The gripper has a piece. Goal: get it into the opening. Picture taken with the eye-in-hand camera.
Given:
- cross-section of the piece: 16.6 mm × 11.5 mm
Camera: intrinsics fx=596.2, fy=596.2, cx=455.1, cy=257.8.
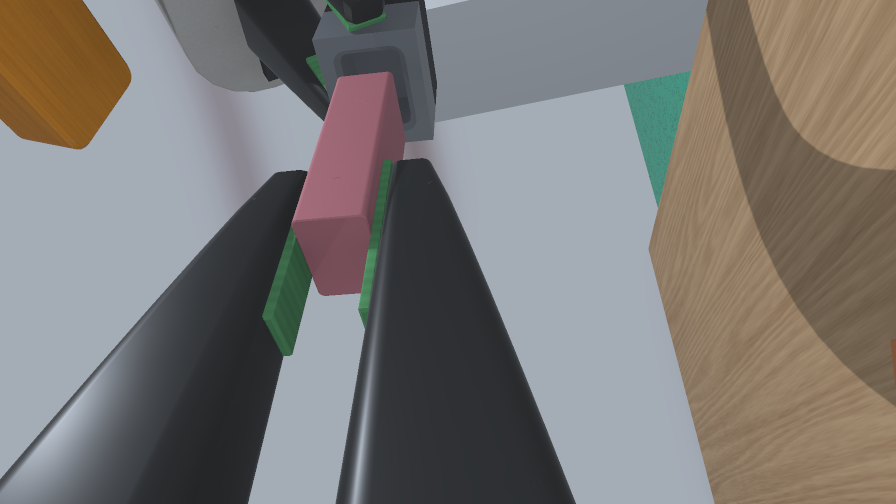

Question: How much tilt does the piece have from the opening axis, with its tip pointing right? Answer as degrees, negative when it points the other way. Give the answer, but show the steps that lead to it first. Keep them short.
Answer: Tip at (372, 110)
30 mm back along its center line: (354, 197)
If it were straight, that would be at (354, 197)
The difference has a component of 0.0 px left
At about 5.8 px/mm, that's 0.0 / 5.8 = 0.0 mm
Its rear end leans asin(0.0 / 30) = 0° that way
=> 0
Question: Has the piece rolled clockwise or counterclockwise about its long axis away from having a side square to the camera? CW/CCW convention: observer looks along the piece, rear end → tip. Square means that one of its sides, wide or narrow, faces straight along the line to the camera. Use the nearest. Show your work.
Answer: Across its tip, its midline runs from (346, 112) to (399, 107)
Square to the camera, that would run from (345, 103) to (399, 116)
So it's rolled about 23° counterclockwise
=> counterclockwise
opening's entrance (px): (376, 92)
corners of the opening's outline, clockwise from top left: (337, 57), (397, 50), (412, 125), (357, 130)
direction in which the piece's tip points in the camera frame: [0.01, -0.69, 0.72]
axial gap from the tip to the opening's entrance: 7.5 mm
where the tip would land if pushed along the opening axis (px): (376, 92)
